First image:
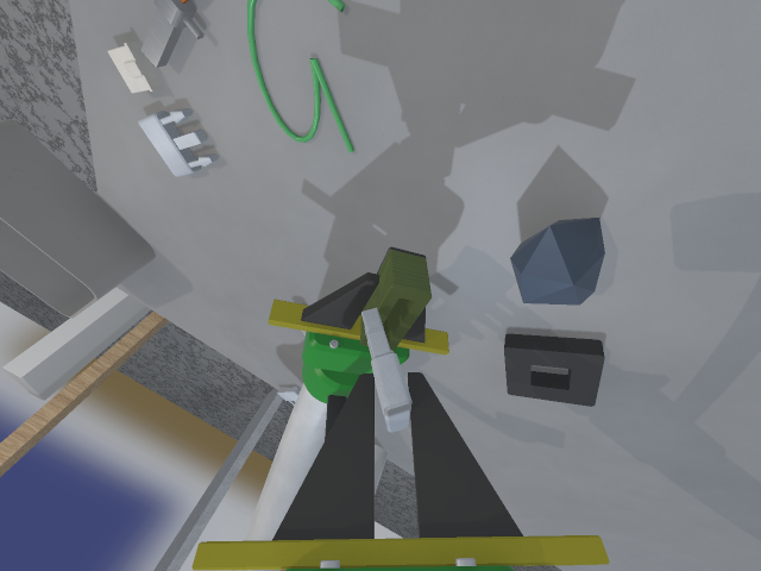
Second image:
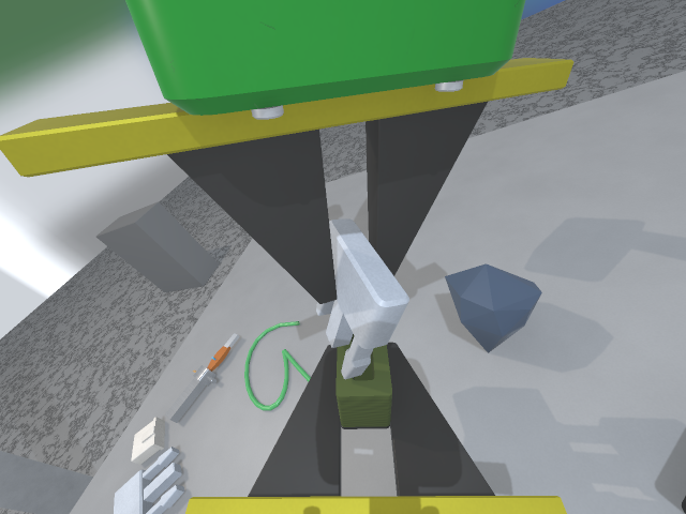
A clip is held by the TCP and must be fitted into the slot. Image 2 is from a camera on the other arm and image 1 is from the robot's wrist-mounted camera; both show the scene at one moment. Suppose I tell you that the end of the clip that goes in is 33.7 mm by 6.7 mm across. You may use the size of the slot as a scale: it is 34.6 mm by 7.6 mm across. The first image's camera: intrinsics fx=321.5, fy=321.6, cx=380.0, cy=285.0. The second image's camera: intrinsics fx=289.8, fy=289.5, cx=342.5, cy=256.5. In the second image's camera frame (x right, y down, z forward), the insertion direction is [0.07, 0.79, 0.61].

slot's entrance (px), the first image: (392, 322)
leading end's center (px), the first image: (372, 327)
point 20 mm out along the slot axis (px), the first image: (394, 363)
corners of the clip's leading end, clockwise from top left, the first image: (361, 311), (377, 307), (381, 340), (367, 344)
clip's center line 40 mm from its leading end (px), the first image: (399, 419)
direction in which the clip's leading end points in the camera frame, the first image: [-0.26, -0.78, 0.57]
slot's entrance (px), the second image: (361, 336)
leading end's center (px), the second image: (337, 339)
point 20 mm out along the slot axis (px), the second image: (359, 299)
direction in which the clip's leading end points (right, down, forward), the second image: [-0.20, 0.77, 0.60]
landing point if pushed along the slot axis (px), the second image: (337, 343)
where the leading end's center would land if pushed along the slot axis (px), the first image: (372, 322)
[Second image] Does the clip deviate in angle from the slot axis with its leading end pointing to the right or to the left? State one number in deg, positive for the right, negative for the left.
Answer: -16
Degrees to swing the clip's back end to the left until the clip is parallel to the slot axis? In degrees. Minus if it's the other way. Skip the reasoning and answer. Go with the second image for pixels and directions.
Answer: 16
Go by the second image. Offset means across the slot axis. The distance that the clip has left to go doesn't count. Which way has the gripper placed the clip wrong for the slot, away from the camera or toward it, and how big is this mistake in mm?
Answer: Toward the camera, 2.0 mm.
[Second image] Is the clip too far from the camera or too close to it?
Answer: Too close to the camera, by 2.0 mm.
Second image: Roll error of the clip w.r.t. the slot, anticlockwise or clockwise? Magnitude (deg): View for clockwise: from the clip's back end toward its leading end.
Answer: anticlockwise, 23°
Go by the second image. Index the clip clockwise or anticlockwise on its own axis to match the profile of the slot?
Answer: clockwise
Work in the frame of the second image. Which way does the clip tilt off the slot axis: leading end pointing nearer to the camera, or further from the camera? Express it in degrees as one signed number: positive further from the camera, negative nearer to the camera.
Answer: 1
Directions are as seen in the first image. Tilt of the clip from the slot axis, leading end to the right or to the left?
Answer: left
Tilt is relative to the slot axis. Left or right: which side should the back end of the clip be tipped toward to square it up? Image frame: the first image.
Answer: Left
